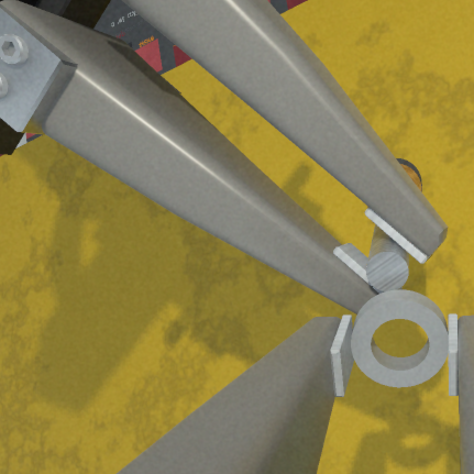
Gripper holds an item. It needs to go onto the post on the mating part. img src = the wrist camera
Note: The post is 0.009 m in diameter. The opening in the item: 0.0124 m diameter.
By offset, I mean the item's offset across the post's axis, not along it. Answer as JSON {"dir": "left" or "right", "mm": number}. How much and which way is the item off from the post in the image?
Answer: {"dir": "right", "mm": 3.8}

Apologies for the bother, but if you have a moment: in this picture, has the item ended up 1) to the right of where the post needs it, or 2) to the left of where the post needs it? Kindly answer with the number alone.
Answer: 1

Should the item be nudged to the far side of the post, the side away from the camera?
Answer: No
